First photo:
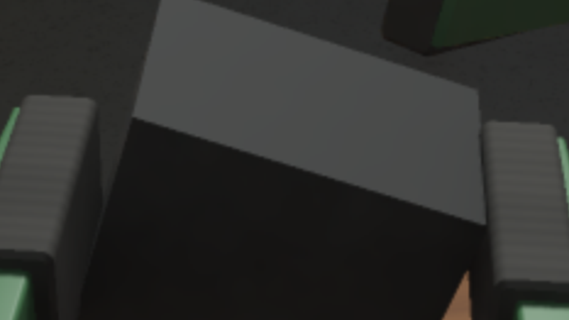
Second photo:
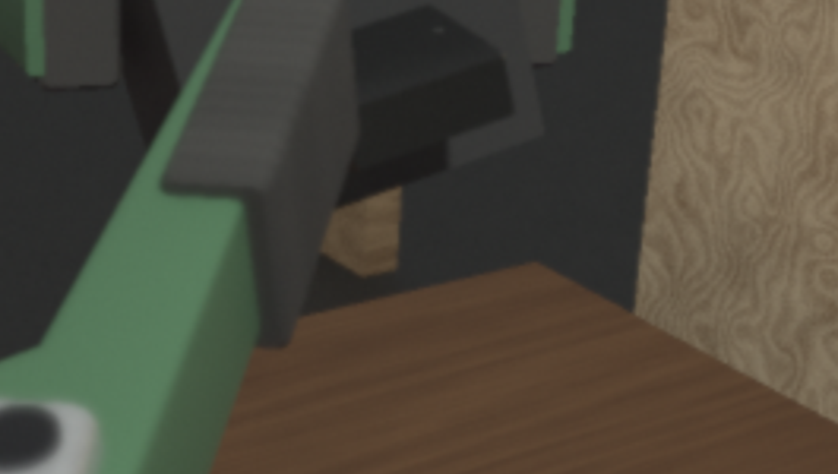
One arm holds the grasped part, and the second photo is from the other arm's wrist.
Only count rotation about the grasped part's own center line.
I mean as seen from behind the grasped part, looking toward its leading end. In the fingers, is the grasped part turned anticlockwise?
no
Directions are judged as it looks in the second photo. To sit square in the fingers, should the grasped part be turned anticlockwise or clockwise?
clockwise
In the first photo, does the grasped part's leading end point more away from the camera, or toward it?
away
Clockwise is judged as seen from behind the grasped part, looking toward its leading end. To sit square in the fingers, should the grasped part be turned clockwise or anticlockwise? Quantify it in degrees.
anticlockwise, 16 degrees
